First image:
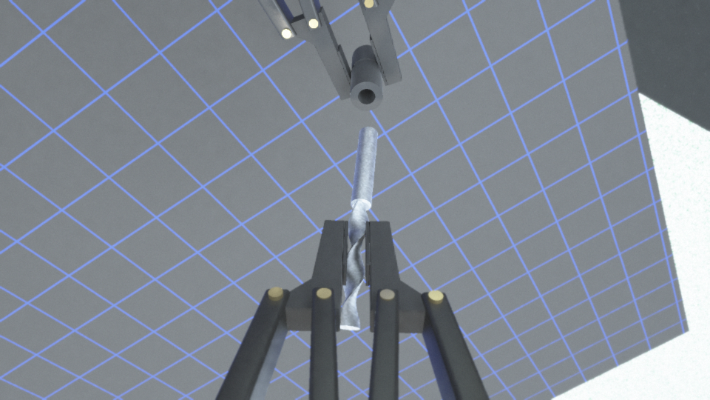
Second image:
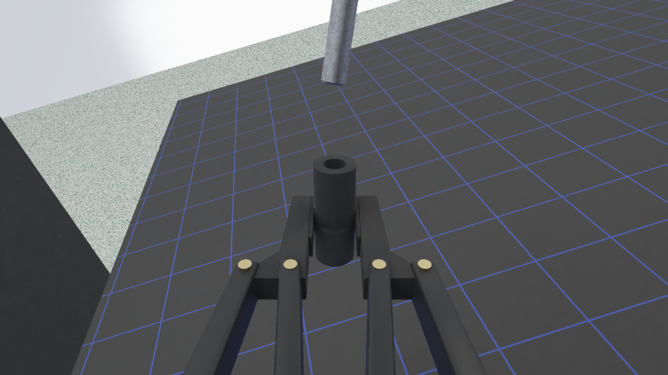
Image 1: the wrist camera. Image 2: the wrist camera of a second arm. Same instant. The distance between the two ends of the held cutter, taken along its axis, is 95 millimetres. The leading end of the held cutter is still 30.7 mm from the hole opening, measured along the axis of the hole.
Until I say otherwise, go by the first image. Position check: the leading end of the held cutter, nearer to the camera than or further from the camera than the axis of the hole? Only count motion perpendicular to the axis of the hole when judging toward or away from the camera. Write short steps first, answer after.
The first image: leading end at (368, 132), hole at (366, 96)
The second image: leading end at (333, 83), hole at (334, 163)
Let g be the gap along the axis, d the offset away from the first image's camera, and s the offset to the right in the first image
s ≈ 0.9 mm
In the first image it looks 16.1 mm out along the axis: 0.49 g + 0.87 d = 16.1
In the second image it looks 28.1 mm out along the axis: 0.9 g + 0.42 d + 0.15 s = 28.1
Solving: g = 30.4 mm, d = 1.4 mm
Answer: further
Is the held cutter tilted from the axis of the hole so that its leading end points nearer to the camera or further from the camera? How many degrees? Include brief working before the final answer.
Leading end at (368, 132)
50 mm back along its center line: (359, 221)
If it were straight, that would be at (369, 204)
The difference has a component of 19.5 px further from the camera
At about 1.83 px/mm, that's 19.5 / 1.83 = 10.7 mm
Its tail end leans asin(10.7 / 50) = 12° that way, so its leading end points nearer to the camera
Answer: 12 deg nearer
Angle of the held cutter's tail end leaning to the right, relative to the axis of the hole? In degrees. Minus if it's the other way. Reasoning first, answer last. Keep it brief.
Leading end at (368, 132)
50 mm back along its center line: (359, 221)
If it were straight, that would be at (369, 204)
The difference has a component of 10.4 px to the left
At about 2.52 px/mm, that's 10.4 / 2.52 = 4.1 mm
Its tail end leans asin(4.1 / 50) = 5° that way, so its leading end points to the right
Answer: -5
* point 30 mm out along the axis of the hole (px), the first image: (366, 129)
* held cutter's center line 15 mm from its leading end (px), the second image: (339, 39)
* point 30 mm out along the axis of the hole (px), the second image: (334, 86)
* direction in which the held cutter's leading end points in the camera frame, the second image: [-0.15, 0.93, 0.33]
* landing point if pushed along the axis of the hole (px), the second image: (333, 162)
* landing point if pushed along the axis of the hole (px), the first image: (368, 98)
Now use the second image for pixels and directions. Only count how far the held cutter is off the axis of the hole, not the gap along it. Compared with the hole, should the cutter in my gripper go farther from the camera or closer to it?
It should go closer to the camera.
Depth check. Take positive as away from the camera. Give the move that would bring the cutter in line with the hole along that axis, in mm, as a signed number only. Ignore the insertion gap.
-1.3
